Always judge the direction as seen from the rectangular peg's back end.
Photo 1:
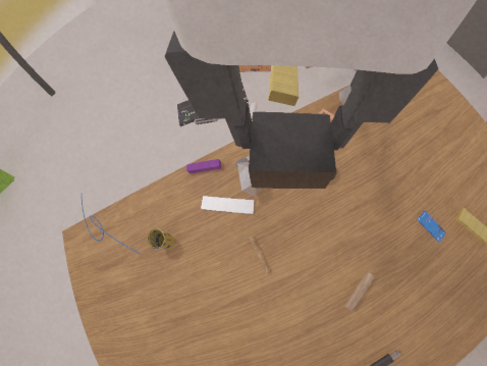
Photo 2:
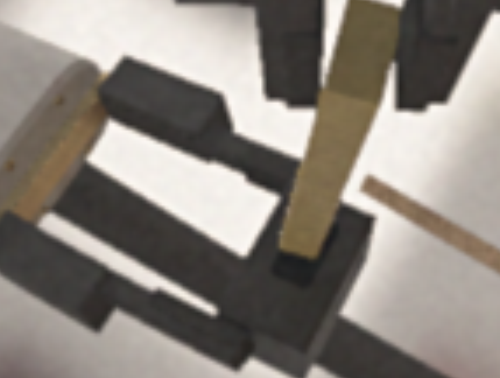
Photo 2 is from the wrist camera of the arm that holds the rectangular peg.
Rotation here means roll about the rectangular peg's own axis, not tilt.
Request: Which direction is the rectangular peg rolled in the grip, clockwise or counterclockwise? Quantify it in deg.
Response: clockwise, 13°
